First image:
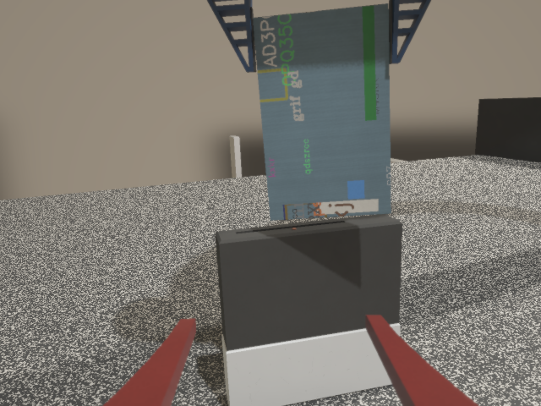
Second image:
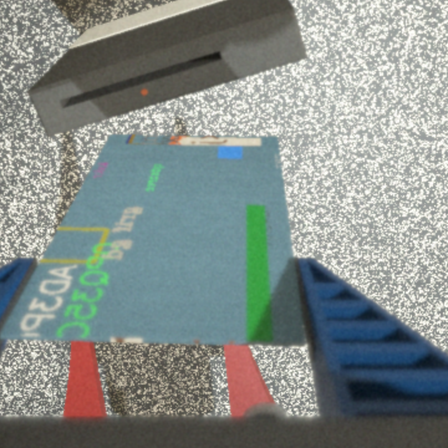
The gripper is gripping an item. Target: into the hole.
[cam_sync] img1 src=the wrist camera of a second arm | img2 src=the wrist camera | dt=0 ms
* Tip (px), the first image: (329, 217)
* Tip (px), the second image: (193, 136)
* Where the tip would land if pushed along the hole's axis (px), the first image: (329, 236)
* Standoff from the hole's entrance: 9 mm
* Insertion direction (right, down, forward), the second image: [-0.01, -0.31, 0.95]
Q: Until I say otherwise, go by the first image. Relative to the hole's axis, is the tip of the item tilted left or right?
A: Right
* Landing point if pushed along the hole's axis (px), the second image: (195, 125)
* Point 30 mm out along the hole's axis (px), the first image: (290, 166)
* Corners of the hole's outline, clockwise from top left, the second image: (58, 100), (219, 50), (222, 59), (62, 108)
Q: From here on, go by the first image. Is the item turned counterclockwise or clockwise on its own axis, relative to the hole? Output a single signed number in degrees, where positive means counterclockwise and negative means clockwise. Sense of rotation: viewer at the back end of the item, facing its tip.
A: -18
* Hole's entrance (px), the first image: (291, 227)
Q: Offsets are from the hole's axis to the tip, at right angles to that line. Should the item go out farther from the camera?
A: Yes
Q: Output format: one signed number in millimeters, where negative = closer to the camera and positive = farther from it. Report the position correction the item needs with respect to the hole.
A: 16
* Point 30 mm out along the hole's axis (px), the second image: (124, 113)
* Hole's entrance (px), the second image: (139, 80)
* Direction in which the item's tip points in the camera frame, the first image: [0.08, 0.96, 0.25]
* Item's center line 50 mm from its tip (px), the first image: (324, 103)
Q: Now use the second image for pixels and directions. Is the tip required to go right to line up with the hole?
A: No
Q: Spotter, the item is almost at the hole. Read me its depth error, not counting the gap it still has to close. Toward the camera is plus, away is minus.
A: -11 mm
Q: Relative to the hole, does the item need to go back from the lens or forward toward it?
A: Forward toward the lens, 11 mm.
